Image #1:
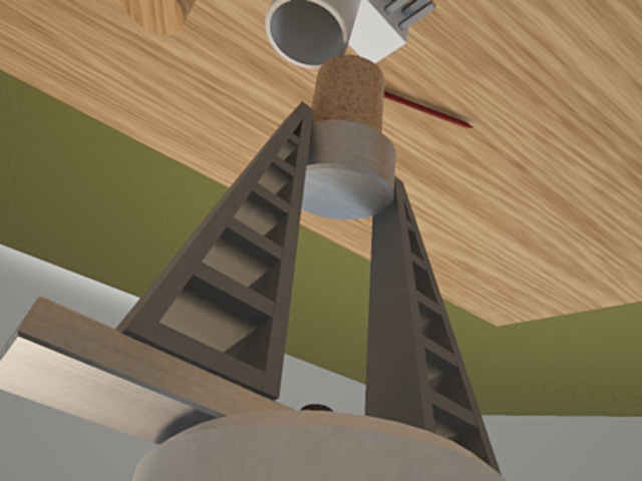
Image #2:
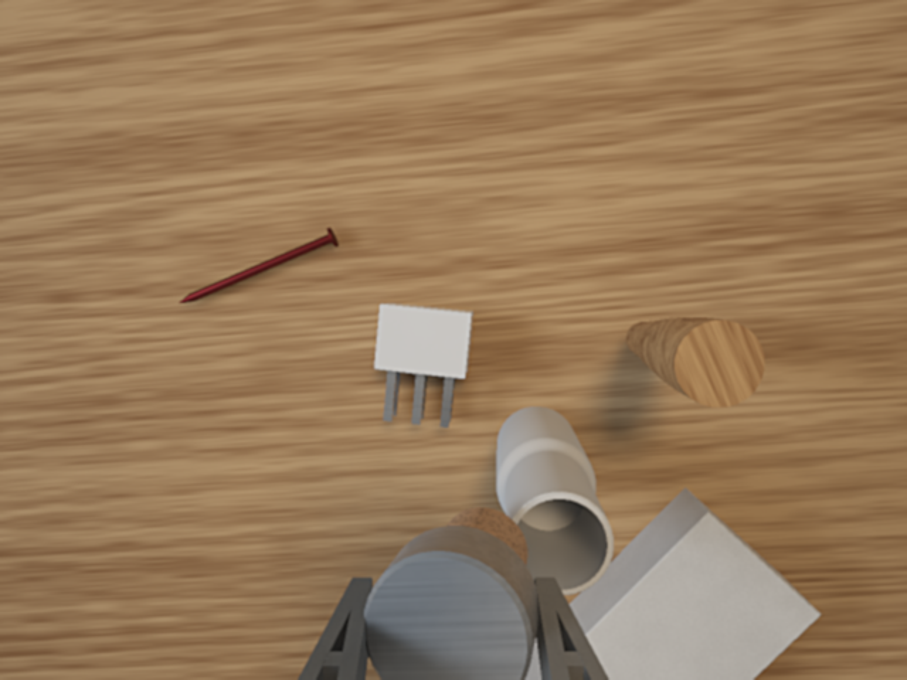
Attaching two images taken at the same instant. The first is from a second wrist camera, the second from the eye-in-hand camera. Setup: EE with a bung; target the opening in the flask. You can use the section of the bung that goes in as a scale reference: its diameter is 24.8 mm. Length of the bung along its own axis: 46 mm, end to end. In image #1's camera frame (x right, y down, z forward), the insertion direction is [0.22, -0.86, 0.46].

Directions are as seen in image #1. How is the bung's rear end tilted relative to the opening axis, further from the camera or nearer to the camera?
Further

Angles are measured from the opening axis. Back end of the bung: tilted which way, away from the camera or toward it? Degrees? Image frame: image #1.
Away from the camera, 3.6°

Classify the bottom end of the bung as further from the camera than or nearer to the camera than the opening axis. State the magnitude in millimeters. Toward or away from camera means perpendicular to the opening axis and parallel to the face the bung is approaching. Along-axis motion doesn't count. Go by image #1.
Further, 8 mm

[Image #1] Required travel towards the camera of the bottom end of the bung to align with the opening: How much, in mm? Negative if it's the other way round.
+8
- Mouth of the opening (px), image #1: (306, 34)
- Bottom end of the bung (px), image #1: (350, 80)
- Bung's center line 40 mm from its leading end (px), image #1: (339, 179)
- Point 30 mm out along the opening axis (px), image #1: (282, 99)
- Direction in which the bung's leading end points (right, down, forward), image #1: [0.11, -0.92, 0.39]
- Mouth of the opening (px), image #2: (560, 544)
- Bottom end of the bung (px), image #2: (483, 550)
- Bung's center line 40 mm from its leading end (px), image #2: (451, 623)
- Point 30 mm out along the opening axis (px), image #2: (572, 595)
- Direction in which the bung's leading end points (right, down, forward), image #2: [0.21, -0.07, 0.98]
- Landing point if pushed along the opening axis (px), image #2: (484, 544)
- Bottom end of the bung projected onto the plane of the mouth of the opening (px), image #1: (352, 71)
